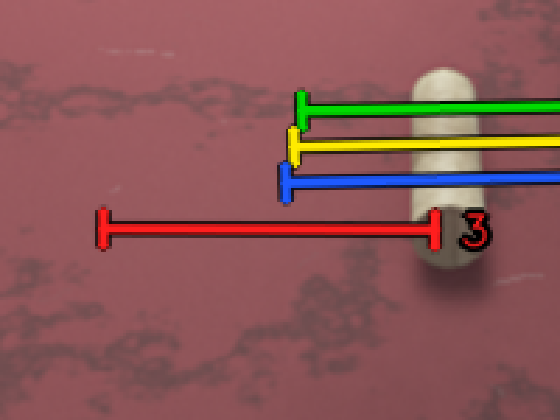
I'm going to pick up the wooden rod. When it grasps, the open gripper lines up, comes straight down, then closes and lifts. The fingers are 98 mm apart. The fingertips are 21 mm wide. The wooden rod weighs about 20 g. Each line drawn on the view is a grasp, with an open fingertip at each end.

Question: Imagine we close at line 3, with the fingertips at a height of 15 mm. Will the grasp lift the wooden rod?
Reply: No.
